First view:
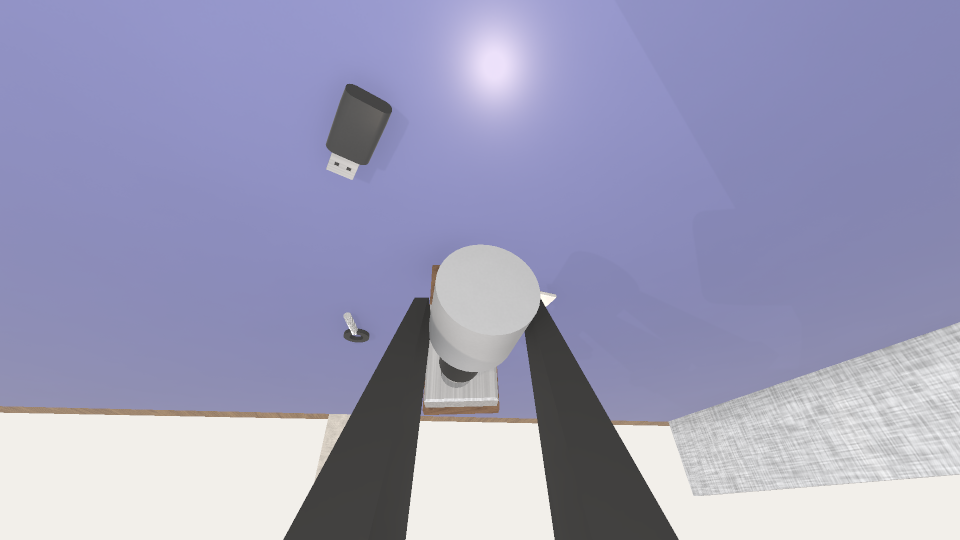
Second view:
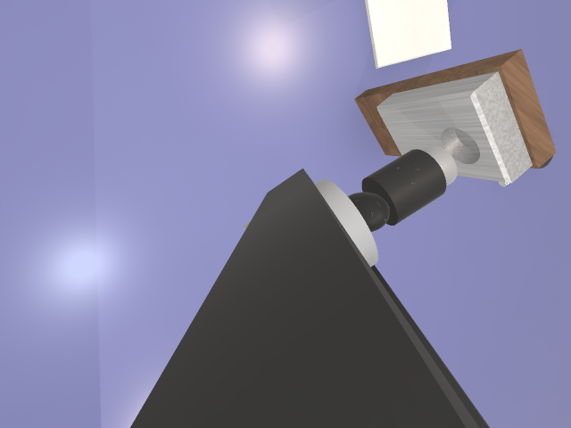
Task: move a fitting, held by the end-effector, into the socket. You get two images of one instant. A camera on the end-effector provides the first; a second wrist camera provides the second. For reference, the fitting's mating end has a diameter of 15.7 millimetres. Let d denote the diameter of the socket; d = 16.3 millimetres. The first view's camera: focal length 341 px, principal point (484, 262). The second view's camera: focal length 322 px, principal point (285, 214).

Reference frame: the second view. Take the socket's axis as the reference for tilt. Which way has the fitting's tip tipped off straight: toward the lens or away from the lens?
Away from the lens, by 4°.

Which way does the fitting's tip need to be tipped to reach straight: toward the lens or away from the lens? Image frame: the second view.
Toward the lens, by 4°.
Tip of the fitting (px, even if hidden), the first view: (457, 366)
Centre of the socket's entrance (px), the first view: (456, 371)
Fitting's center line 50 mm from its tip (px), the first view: (476, 317)
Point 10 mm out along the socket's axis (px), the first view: (456, 364)
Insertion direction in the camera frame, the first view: [-0.05, 0.60, 0.80]
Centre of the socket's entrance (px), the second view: (459, 146)
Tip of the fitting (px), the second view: (440, 163)
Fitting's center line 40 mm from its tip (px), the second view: (348, 220)
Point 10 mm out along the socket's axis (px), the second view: (439, 163)
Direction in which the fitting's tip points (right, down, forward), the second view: [0.85, -0.51, 0.14]
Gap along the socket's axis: 11.1 mm
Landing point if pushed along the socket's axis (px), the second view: (462, 145)
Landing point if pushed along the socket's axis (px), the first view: (458, 374)

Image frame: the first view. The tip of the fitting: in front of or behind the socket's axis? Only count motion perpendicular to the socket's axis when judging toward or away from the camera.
In front

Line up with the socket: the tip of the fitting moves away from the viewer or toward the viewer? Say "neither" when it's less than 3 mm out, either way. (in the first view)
neither
